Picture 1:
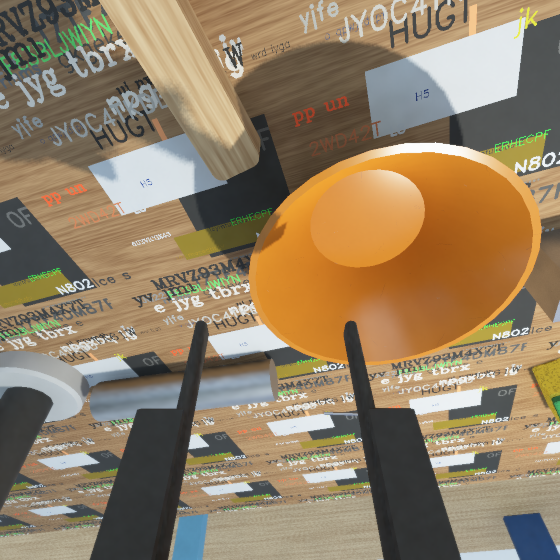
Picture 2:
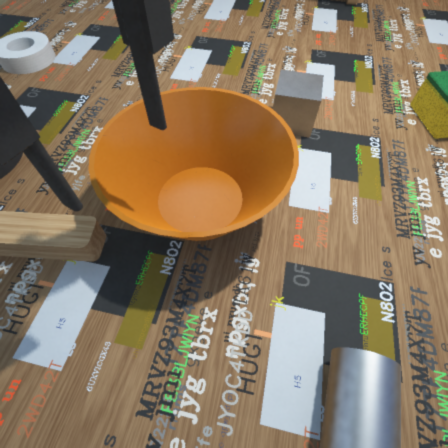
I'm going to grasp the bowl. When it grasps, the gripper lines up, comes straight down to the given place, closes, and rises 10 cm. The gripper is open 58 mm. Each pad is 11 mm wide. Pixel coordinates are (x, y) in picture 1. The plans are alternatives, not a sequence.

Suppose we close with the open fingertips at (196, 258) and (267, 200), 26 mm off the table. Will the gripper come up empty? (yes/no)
yes

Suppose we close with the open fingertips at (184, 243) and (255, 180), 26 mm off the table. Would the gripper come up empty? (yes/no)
yes
